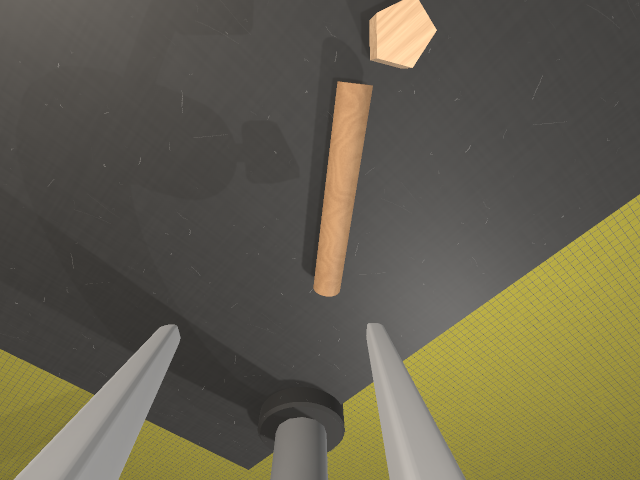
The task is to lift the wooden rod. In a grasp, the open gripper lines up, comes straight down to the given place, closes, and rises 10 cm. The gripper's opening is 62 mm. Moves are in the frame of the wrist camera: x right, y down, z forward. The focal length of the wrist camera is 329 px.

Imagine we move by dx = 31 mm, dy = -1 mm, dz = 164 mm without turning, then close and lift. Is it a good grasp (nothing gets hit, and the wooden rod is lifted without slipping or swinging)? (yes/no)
yes

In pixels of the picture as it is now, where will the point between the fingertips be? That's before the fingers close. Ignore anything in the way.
(338, 275)

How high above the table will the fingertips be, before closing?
2 mm

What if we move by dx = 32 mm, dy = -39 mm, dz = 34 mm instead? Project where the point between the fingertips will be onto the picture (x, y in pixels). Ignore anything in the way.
(357, 218)
